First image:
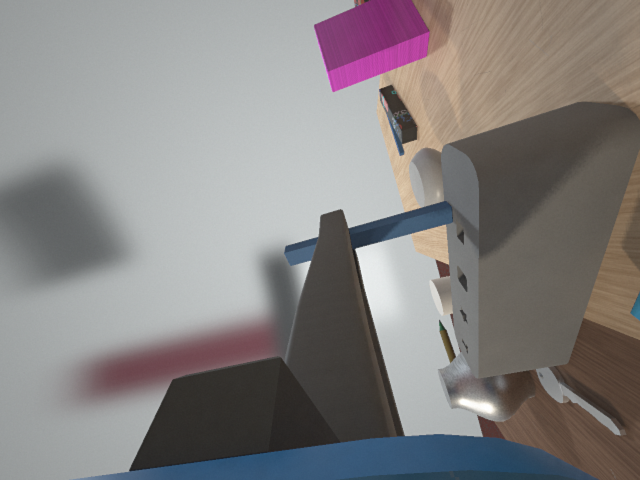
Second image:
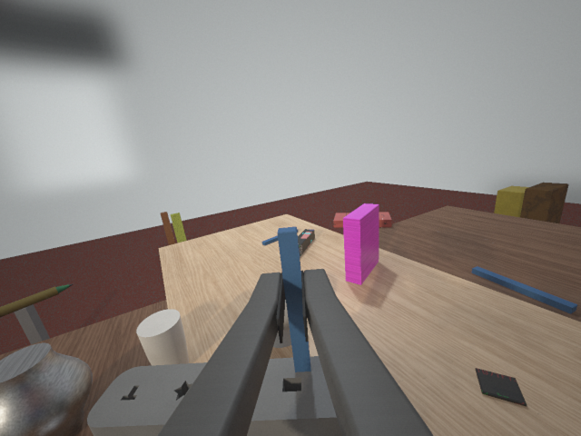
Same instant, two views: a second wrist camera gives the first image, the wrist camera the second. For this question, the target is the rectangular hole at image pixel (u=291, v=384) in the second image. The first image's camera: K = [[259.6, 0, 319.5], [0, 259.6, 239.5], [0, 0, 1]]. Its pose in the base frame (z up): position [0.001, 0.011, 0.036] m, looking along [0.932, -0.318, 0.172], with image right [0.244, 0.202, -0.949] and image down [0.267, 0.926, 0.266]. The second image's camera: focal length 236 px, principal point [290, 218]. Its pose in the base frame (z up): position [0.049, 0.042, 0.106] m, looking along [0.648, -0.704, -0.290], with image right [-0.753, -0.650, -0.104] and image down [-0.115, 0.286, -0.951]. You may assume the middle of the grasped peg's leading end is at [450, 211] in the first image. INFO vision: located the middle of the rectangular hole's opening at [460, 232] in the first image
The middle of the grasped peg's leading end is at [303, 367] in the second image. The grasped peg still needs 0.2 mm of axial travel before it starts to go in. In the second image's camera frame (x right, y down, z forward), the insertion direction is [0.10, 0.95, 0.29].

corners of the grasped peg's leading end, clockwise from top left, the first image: [446, 200], [452, 206], [453, 222], [447, 216]
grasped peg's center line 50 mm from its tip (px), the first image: [335, 243]
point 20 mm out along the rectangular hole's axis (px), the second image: [287, 350]
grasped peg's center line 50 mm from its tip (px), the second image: [292, 279]
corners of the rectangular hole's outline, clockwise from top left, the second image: [283, 378], [301, 377], [301, 391], [282, 391]
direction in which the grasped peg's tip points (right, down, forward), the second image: [0.10, 0.95, 0.29]
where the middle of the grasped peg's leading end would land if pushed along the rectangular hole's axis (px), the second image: [303, 367]
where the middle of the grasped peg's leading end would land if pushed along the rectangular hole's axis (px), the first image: [450, 211]

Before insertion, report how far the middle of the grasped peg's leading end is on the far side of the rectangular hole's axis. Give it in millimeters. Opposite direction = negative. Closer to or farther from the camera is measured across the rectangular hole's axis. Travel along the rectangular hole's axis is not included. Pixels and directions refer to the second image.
7.8

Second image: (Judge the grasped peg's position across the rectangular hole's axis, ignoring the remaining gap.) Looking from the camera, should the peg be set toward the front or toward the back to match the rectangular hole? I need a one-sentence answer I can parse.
It should be set toward the front.

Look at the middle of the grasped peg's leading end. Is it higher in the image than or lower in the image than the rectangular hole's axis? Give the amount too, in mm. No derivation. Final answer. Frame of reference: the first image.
higher, 9.3 mm

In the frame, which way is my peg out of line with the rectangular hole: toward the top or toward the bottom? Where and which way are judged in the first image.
top
